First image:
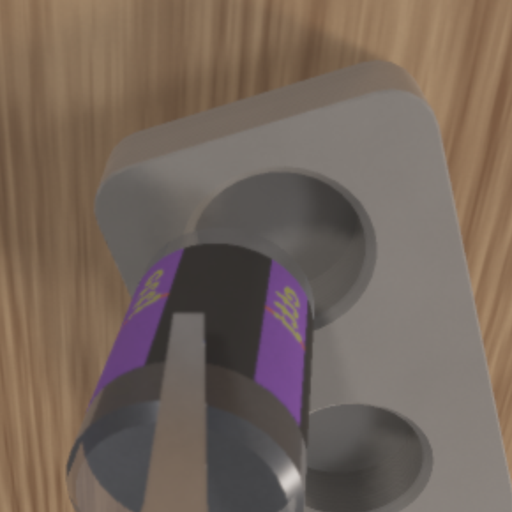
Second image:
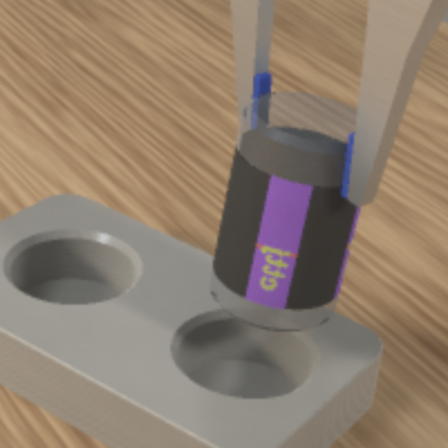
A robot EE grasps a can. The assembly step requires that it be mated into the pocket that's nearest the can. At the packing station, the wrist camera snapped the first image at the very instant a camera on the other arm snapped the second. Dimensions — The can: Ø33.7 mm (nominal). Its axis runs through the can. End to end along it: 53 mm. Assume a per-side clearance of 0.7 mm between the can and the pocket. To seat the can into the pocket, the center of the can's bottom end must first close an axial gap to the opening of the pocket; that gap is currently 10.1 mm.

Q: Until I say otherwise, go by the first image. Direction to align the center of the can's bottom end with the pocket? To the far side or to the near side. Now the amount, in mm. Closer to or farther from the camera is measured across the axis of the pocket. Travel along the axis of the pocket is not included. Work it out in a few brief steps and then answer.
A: The first image: leading end at [226, 301], pocket at [278, 256]
The second image: leading end at [270, 300], pocket at [245, 351]
Let g be the gap along the axis, d the offset away from the first image's camera, and s the offset to the right in the first image
s ≈ -10.4 mm
In the first image it looks 7.7 mm out along the axis: 0.5 g + 0.87 d + 0.05 s = 7.7
In the second image it looks 14.0 mm out along the axis: 0.81 g + 0.43 d - 0.4 s = 14.0
Solving: g = 10.3 mm, d = 3.5 mm
=> Near side, 3.5 mm
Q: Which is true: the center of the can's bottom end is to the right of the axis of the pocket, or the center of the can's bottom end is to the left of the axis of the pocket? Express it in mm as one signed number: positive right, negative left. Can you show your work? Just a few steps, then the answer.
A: Leading end at [226, 301], pocket at [278, 256]
Gap along the axis ≈ 10.1 mm
Pushed straight in, it lands at [227, 273]
Its miss has a component of 51.5 px left
Scale that way ≈ 4.97 px/mm
Offset = 51.5 / 4.97 = 10.4 mm
=> -10.4
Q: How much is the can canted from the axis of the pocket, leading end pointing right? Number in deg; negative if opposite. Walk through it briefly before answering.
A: Leading end at [226, 301]
20 mm back along its center line: [212, 363]
If it were straight, that would be at [224, 364]
The difference has a component of 12.0 px left
At about 5.83 px/mm, that's 12.0 / 5.83 = 2.1 mm
Its back end leans asin(2.1 / 20) = 6° that way, so its leading end points right
=> +6
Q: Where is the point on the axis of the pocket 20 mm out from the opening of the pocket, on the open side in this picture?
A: [282, 312]
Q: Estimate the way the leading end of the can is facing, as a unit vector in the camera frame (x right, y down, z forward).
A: [0.13, -0.51, 0.85]
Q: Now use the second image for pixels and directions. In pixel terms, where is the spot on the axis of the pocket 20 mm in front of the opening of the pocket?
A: [253, 287]
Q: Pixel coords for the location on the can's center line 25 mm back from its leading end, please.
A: [289, 217]
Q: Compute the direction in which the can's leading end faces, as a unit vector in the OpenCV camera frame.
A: [-0.17, 0.87, 0.47]
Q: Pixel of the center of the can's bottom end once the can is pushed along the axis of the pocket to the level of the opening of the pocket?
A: [267, 331]
